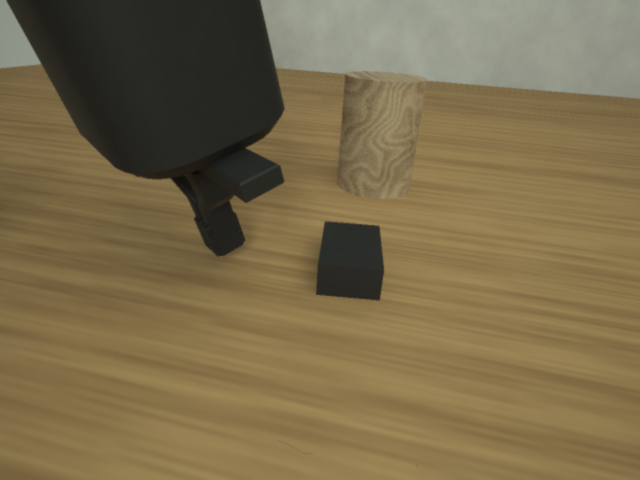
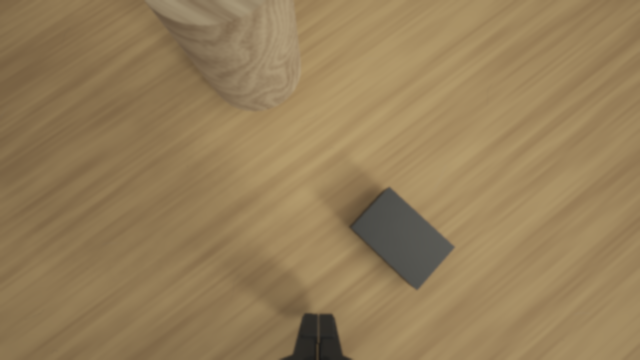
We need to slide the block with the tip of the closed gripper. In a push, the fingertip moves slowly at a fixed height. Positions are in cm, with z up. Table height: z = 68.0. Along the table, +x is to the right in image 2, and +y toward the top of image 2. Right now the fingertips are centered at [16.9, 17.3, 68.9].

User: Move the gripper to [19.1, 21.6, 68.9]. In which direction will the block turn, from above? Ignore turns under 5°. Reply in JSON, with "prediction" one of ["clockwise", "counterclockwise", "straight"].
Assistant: {"prediction": "clockwise"}

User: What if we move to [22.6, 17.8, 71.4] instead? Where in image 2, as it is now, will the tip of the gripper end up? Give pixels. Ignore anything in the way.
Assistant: [487, 337]

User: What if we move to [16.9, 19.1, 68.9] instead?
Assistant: [318, 281]

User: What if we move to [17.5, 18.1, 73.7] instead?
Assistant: [338, 357]

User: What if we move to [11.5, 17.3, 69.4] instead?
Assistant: [183, 332]

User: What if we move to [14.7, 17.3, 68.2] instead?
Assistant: [269, 322]
